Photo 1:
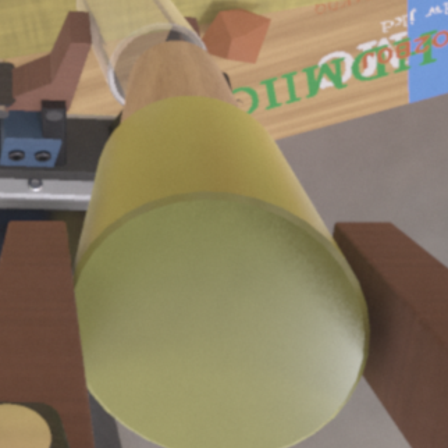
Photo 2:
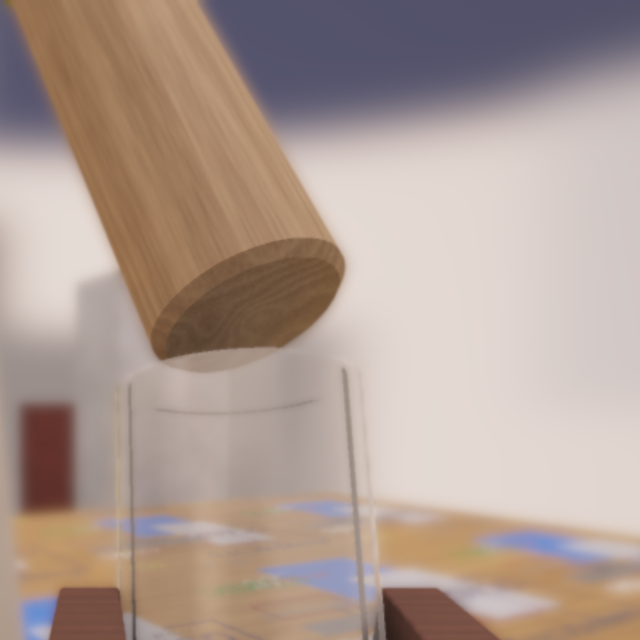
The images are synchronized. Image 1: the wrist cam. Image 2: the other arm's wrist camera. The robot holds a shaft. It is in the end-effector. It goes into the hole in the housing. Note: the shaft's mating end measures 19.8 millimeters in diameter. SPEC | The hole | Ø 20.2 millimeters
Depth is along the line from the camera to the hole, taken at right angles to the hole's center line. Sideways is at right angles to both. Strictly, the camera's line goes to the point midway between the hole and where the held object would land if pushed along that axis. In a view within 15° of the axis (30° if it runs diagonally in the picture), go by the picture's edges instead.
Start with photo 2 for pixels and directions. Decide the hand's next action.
Swing the shaft's rear end 19 degrees right and 10 degrees toward the camera, pivoting on its tip. Move the shaft 1.9 mm left. Then slide it straight in.
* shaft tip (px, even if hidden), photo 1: [174, 85]
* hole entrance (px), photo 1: [158, 71]
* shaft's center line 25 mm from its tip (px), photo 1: [178, 113]
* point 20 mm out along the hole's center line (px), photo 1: [184, 115]
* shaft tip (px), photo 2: [251, 320]
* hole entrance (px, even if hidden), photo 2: [234, 386]
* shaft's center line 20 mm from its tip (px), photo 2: [180, 172]
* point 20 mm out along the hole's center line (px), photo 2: [225, 193]
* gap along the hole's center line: 6.5 mm
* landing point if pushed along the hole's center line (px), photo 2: [255, 385]
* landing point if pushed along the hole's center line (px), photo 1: [166, 72]

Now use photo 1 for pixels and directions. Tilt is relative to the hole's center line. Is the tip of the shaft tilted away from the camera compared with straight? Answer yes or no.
yes

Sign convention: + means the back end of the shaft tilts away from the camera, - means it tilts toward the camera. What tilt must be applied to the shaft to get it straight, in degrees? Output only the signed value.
+21

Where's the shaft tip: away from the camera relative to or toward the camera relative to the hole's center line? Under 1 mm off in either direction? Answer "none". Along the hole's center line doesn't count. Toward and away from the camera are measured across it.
away

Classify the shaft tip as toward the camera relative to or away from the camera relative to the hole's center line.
away
